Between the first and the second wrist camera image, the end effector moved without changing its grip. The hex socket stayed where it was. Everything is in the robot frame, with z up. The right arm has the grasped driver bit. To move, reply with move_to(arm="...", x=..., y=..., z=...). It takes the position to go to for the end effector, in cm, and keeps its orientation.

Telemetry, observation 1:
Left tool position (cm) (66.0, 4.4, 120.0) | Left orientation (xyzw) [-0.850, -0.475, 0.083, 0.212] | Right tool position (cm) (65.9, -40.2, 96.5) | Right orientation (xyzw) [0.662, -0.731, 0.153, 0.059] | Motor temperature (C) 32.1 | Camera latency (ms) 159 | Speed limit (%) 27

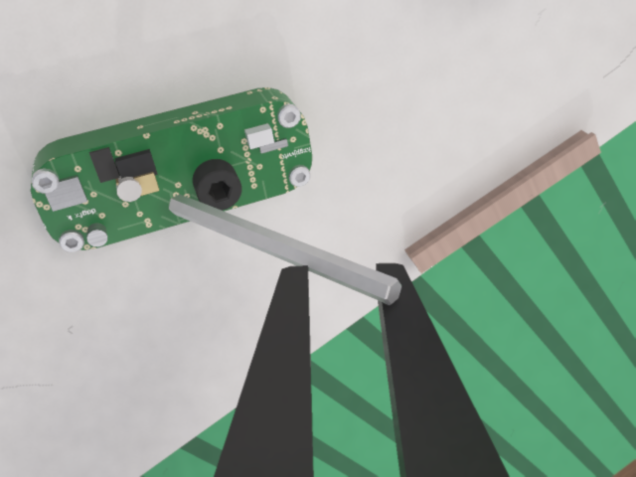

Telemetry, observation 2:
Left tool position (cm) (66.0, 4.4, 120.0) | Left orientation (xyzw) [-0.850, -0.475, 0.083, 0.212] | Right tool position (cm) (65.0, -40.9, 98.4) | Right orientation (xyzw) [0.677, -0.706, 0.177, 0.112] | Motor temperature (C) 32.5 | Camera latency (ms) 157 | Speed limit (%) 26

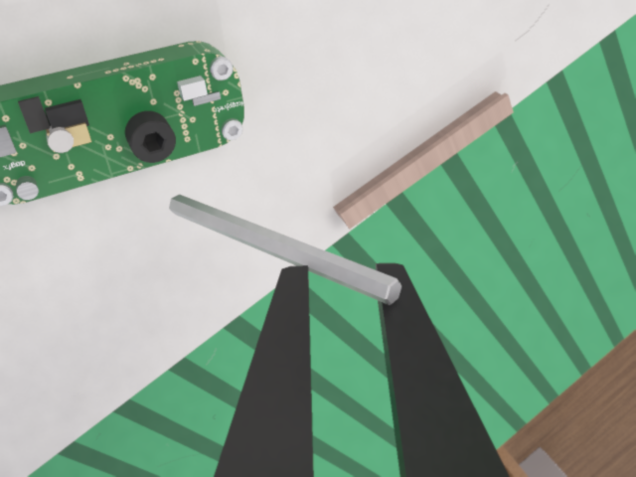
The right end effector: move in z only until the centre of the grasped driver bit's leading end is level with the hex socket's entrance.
move_to(arm="right", x=65.0, y=-40.9, z=96.7)
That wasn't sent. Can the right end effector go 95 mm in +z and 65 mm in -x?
move_to(arm="right", x=58.5, y=-40.9, z=107.9)
